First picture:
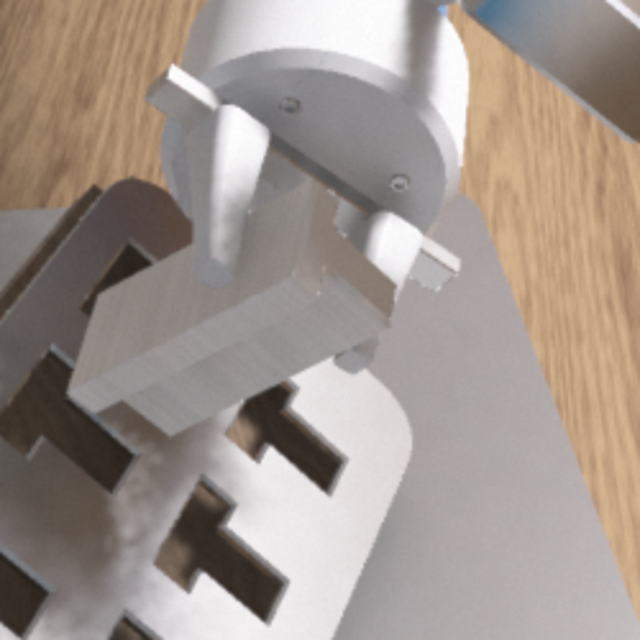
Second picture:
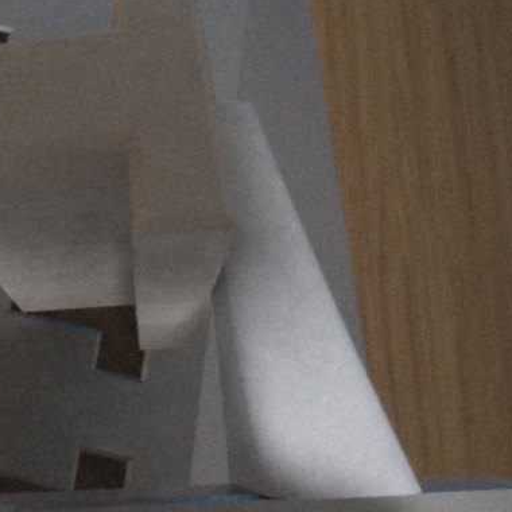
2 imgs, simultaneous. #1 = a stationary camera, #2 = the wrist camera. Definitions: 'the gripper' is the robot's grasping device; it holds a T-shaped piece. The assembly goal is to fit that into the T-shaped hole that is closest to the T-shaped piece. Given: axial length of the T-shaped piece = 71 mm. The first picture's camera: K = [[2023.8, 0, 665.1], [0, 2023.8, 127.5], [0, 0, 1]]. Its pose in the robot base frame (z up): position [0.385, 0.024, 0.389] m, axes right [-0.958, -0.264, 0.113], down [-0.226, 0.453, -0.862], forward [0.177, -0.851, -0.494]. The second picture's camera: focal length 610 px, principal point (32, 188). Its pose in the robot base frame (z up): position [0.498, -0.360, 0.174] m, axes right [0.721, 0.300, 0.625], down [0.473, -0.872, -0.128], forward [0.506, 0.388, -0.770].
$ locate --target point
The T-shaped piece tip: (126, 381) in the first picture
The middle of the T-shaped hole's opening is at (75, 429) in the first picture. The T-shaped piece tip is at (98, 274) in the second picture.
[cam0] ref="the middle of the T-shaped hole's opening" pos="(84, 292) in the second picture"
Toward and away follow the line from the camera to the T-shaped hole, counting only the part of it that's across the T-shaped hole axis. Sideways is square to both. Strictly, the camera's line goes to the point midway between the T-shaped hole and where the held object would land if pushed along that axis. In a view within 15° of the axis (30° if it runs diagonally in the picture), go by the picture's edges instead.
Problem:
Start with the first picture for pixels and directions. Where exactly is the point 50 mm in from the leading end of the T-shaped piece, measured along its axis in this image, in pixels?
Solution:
(283, 300)
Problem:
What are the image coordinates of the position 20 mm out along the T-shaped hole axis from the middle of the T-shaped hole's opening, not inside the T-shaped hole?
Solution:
(124, 388)
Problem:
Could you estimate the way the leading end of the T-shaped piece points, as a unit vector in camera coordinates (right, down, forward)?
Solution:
[-0.82, 0.41, 0.40]
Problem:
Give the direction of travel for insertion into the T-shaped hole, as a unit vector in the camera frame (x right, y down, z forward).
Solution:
[-0.71, 0.55, 0.43]
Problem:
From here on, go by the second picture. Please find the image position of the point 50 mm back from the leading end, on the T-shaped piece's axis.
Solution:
(72, 174)
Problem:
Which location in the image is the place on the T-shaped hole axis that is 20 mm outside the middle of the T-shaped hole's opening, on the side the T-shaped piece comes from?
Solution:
(92, 275)
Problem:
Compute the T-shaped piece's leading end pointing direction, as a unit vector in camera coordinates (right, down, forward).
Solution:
[0.17, 0.38, 0.91]
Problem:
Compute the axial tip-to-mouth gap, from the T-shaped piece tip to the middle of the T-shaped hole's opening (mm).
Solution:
22 mm
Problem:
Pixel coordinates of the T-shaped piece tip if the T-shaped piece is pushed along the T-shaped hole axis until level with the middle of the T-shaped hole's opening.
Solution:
(88, 293)
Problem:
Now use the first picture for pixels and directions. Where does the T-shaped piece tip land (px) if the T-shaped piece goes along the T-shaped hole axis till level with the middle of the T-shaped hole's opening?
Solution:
(72, 426)
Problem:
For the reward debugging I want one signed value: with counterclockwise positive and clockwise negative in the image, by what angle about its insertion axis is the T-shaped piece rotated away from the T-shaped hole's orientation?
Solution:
15°
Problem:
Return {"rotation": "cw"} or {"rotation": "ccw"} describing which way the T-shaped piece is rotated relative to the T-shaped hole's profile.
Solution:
{"rotation": "ccw"}
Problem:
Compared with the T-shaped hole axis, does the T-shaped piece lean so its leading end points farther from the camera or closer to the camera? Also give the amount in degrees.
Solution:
closer, 1°
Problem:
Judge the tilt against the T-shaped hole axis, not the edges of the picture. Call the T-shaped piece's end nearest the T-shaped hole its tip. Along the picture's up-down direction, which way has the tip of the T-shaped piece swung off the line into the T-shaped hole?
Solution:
Upward
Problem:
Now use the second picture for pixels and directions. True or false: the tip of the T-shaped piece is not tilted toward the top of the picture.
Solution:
True
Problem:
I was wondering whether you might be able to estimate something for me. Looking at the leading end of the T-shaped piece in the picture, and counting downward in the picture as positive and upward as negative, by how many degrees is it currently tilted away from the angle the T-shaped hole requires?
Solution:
+3°
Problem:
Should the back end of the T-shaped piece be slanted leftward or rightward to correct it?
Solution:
It should be slanted rightward.
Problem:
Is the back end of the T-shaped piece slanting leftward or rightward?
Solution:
It slants leftward.
